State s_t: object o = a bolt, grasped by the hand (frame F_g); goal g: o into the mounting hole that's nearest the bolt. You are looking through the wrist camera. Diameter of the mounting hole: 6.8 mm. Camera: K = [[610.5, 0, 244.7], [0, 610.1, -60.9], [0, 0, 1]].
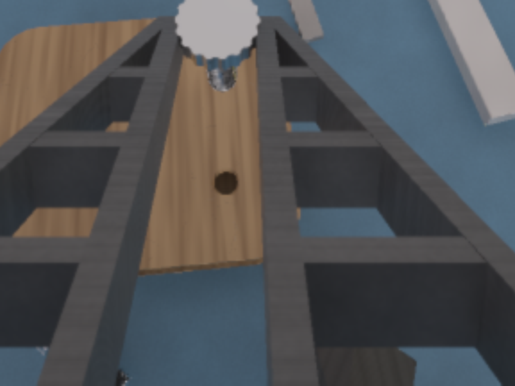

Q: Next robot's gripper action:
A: Shift the bolt 1 mm left and 6 mm toward the bottom of the picture. Then guide it straight in.

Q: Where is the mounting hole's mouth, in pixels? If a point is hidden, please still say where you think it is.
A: (225, 182)

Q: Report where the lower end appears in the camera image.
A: (222, 78)

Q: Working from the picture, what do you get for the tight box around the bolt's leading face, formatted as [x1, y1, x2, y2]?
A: [208, 65, 236, 91]

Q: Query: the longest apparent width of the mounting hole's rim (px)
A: 25 px

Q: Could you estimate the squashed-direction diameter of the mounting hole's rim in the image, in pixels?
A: 23 px

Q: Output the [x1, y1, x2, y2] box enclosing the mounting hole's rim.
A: [214, 169, 237, 194]

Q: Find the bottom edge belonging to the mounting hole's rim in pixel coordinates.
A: (225, 194)

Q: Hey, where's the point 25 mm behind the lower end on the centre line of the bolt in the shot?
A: (217, 23)

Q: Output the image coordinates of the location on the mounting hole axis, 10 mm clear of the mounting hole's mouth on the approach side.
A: (224, 174)

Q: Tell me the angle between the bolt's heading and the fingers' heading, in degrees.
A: 49 degrees

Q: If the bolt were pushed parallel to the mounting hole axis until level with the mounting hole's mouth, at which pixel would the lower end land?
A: (229, 158)

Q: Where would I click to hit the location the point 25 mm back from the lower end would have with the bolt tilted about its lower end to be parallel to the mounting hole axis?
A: (217, 25)

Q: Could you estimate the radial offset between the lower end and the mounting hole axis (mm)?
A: 7 mm
